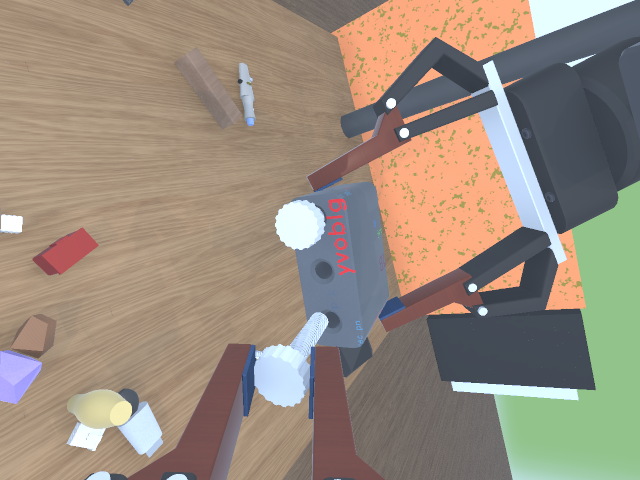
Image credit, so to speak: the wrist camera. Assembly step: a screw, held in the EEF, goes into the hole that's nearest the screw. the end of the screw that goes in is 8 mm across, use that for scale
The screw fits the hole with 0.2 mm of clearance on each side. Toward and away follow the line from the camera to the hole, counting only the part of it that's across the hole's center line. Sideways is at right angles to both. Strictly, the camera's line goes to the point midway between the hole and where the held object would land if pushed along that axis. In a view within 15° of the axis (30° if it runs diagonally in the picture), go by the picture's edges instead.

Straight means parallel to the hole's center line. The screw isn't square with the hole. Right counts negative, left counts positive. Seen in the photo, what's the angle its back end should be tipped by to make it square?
4°
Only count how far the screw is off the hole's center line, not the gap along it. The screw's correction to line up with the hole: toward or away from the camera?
Away
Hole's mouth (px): (329, 321)
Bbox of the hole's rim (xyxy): [321, 313, 338, 330]
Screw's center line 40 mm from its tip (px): (278, 381)
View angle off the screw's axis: 36°
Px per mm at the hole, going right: 2.2
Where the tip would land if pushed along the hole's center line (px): (330, 308)
